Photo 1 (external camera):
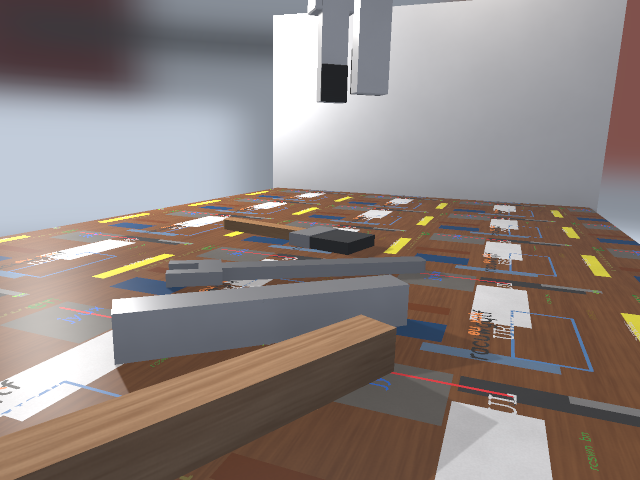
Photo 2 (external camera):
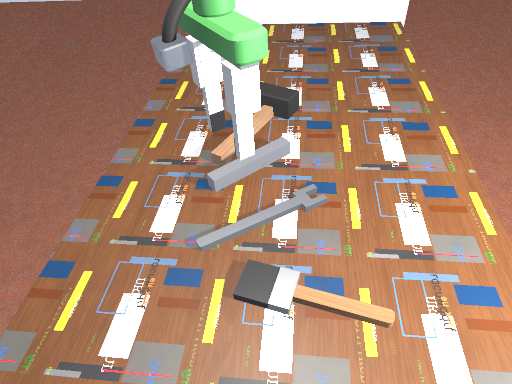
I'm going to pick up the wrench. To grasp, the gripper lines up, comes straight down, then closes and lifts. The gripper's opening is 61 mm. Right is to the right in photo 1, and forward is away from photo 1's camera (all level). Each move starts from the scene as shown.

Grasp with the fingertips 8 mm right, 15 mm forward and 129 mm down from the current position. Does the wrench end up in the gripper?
Yes.

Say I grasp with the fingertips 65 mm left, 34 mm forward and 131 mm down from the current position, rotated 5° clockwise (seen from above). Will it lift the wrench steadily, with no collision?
Yes

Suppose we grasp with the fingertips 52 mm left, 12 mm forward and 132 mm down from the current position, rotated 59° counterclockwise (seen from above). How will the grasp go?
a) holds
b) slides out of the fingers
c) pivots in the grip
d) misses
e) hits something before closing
e

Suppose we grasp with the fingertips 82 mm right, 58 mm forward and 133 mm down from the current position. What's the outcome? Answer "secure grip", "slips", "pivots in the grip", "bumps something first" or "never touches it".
never touches it

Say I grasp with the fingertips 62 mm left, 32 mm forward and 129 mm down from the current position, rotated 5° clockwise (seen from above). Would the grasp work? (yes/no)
yes

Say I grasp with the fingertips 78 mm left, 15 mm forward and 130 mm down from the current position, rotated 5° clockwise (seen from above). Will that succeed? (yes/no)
yes

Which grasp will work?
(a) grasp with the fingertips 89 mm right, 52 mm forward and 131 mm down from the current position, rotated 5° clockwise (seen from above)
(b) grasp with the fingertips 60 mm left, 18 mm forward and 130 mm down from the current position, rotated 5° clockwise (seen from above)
(b)

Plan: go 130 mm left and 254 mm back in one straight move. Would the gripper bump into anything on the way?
No.

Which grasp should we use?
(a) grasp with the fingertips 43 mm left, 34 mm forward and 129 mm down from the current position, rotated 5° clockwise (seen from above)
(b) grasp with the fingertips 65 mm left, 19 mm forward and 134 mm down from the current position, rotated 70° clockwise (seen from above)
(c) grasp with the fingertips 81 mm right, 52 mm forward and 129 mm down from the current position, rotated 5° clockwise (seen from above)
(a)

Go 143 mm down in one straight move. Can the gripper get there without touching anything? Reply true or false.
false

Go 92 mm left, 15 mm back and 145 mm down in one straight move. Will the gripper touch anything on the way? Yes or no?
Yes

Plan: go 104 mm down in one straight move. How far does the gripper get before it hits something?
All the way
